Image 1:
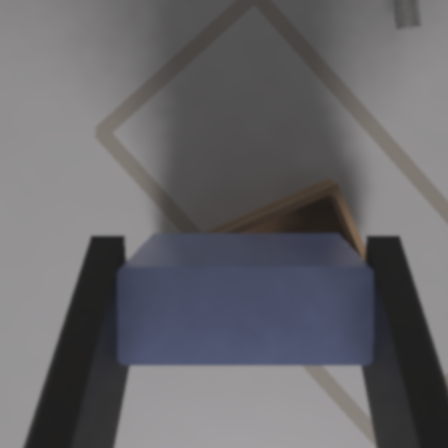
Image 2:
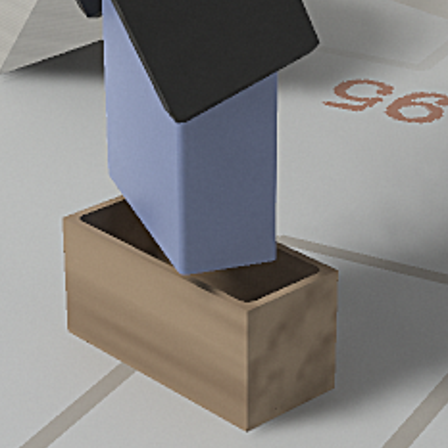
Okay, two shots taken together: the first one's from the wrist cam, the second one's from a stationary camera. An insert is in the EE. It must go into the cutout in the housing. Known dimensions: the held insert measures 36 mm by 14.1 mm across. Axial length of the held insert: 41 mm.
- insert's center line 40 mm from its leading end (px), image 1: x=245, y=315
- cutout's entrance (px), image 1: x=261, y=266
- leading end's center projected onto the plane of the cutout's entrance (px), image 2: x=188, y=234
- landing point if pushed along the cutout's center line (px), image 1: x=245, y=267
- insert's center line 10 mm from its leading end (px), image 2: x=187, y=150
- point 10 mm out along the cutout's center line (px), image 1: x=262, y=275
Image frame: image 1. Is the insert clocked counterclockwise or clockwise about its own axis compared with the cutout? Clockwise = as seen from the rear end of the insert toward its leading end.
clockwise
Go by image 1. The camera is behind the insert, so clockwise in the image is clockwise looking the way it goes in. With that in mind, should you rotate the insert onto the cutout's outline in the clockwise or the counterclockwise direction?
Rotate it in the counterclockwise direction.
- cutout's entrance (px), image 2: x=196, y=243
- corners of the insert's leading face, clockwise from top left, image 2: x=106, y=172, x=195, y=159, x=278, y=260, x=180, y=275
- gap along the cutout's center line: 3.3 mm
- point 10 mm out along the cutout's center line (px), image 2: x=195, y=180
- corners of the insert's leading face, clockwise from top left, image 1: x=149, y=233, x=341, y=233, x=341, y=307, x=150, y=307
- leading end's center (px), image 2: x=188, y=214
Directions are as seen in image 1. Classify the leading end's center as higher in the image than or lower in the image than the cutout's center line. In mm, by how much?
lower, 0.2 mm
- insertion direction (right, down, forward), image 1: [-0.01, -0.06, 1.00]
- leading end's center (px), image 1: x=245, y=270
